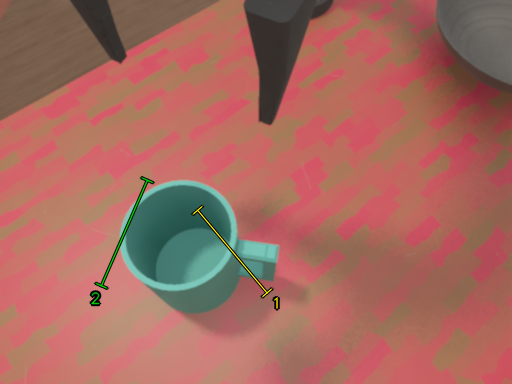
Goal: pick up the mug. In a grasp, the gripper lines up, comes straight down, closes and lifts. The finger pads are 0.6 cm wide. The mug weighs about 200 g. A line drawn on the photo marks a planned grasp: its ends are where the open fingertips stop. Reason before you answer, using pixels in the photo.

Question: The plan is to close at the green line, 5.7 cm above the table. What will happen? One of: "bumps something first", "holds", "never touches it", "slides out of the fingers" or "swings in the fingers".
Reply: Open fingertips: (101, 285) and (147, 180)
Way in: clear.
Between the pads: nothing. They close 0.6 cm to the side of it.
Answer: never touches it
